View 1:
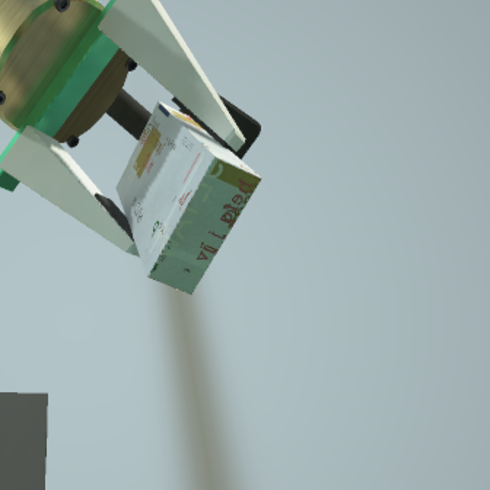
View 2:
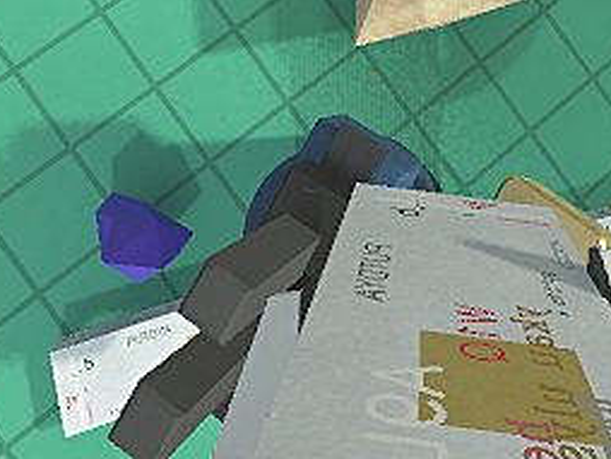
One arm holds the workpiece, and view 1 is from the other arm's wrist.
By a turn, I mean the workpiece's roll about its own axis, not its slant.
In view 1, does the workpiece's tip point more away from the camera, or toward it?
toward

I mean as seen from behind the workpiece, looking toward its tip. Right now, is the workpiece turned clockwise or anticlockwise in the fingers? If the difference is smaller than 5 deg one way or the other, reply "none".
clockwise
